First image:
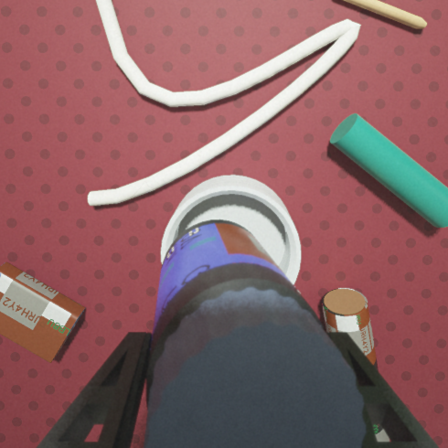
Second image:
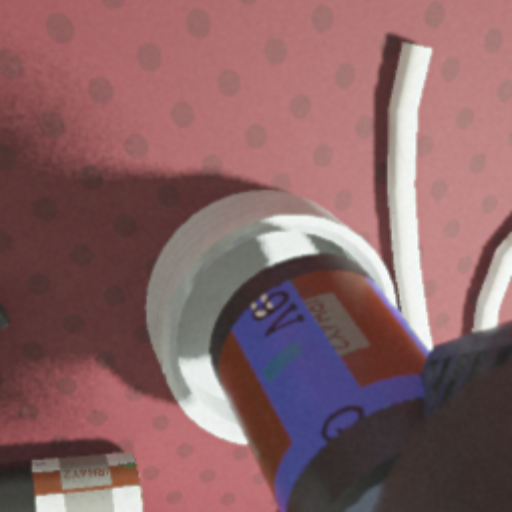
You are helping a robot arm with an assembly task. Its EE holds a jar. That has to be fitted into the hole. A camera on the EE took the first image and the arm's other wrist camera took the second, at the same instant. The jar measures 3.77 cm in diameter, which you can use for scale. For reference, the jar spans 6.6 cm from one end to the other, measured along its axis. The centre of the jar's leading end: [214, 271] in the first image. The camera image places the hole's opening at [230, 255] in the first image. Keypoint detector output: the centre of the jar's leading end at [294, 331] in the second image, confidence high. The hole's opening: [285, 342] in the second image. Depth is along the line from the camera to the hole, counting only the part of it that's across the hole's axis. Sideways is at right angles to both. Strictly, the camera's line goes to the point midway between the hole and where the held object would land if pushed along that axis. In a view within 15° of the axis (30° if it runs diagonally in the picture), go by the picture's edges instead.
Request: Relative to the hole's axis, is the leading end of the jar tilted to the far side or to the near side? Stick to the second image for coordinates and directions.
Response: Near side
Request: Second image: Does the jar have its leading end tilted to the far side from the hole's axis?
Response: No
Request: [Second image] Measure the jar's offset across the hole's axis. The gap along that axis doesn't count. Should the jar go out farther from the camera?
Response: Yes
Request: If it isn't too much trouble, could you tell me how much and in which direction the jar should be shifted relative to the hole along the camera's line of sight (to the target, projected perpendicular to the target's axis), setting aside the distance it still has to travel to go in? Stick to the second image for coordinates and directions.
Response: 5.4 mm away from the camera
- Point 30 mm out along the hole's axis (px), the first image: [228, 304]
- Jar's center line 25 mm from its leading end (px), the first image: [224, 306]
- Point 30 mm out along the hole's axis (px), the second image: [335, 410]
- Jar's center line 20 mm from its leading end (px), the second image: [334, 394]
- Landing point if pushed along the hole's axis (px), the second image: [282, 315]
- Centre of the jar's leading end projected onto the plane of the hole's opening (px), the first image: [215, 260]
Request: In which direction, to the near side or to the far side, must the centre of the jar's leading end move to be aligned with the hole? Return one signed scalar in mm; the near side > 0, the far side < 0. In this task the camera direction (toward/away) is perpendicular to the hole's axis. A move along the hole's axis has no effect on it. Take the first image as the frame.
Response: 2.7
